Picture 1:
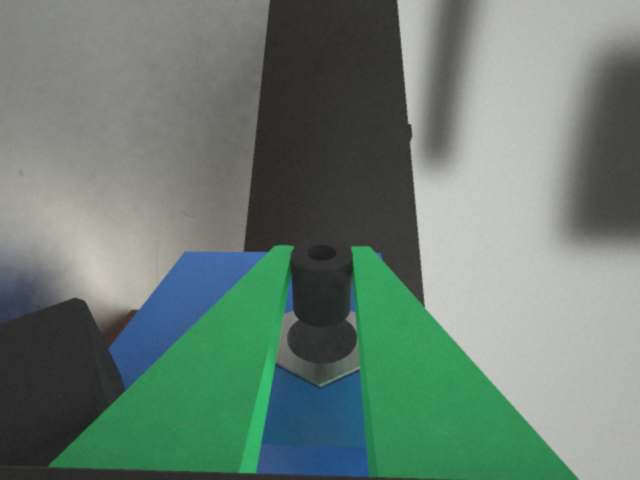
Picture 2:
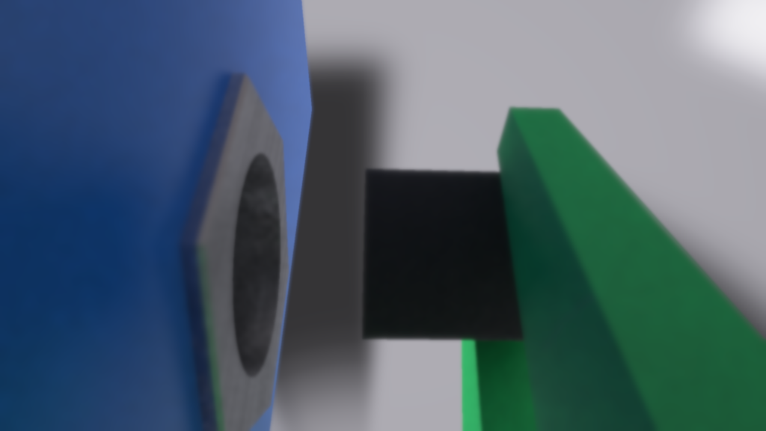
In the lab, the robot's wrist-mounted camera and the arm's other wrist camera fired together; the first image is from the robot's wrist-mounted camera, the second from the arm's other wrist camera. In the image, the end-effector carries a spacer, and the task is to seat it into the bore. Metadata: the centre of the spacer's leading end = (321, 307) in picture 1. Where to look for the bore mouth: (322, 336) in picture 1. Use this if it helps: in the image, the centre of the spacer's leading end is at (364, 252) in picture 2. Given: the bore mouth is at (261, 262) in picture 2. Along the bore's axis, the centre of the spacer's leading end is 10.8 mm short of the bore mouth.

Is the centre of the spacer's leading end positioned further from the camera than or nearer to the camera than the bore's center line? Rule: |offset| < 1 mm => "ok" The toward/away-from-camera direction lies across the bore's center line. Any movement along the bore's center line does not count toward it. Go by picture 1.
Further

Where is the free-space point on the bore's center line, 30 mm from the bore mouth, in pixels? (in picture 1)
(321, 257)

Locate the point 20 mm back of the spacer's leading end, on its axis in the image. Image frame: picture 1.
(321, 252)

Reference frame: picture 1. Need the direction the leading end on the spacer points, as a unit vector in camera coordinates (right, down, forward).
[0.01, 0.89, 0.46]

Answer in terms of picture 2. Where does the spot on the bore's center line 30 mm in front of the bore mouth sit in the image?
(541, 267)

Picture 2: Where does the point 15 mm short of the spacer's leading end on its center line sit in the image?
(501, 255)

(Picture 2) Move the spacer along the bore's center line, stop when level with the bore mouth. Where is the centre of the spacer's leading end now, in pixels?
(263, 251)

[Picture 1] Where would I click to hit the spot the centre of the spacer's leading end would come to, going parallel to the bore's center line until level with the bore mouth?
(322, 332)

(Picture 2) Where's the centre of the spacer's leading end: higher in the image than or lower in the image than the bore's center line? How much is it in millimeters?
Higher, 1.2 mm

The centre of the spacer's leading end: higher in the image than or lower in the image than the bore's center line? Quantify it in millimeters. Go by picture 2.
Higher, 1.2 mm
